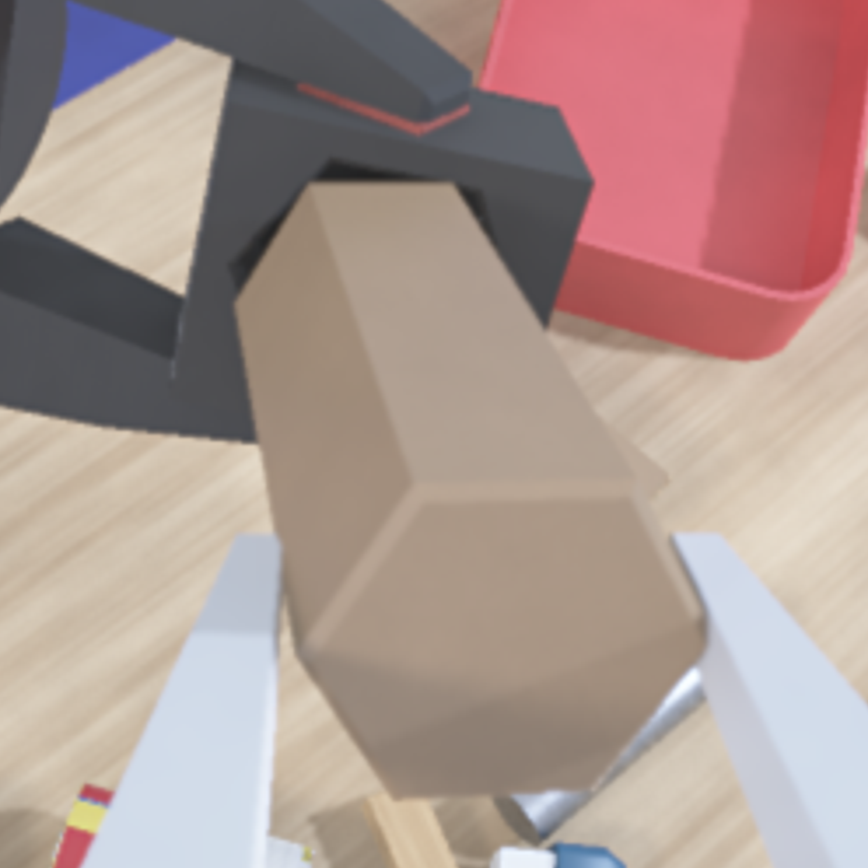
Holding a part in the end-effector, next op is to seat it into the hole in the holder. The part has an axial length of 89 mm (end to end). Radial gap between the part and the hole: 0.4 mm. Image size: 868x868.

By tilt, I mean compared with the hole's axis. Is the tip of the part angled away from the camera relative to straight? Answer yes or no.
yes
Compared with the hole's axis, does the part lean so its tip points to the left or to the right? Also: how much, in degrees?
6° left
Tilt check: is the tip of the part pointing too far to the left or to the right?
left
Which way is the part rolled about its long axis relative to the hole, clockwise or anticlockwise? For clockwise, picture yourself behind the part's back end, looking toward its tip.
Anticlockwise
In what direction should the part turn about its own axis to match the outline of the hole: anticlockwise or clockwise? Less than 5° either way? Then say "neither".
Clockwise
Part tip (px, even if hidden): (373, 299)
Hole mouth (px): (374, 294)
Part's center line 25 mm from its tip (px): (401, 370)
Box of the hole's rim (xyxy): [241, 167, 506, 410]
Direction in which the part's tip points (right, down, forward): [-0.12, -0.46, 0.88]
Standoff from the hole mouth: 2.2 mm
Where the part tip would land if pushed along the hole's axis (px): (373, 292)
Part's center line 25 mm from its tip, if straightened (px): (382, 381)
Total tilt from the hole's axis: 6°
